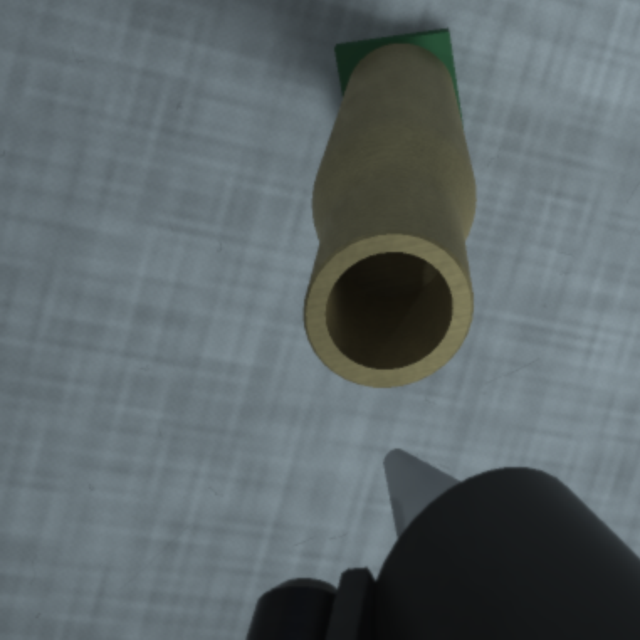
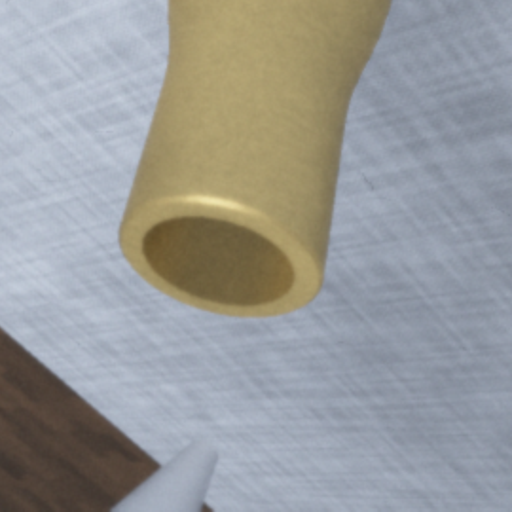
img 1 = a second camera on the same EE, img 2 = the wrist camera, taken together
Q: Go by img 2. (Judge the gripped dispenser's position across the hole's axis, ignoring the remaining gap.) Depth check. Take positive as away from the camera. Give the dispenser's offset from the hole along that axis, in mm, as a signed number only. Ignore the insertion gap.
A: -5
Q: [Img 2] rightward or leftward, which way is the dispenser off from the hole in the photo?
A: rightward
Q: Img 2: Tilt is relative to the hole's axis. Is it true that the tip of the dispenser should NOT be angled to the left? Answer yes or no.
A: no
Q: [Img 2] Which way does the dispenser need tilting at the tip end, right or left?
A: Left
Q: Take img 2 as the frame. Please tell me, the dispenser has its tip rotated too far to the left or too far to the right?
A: Too far to the right.
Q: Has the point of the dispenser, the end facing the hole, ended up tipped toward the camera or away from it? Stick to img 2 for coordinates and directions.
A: Away from it
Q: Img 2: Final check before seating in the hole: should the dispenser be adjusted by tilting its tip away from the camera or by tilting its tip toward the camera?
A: It should be adjusted by tilting its tip 7.5° toward the camera.
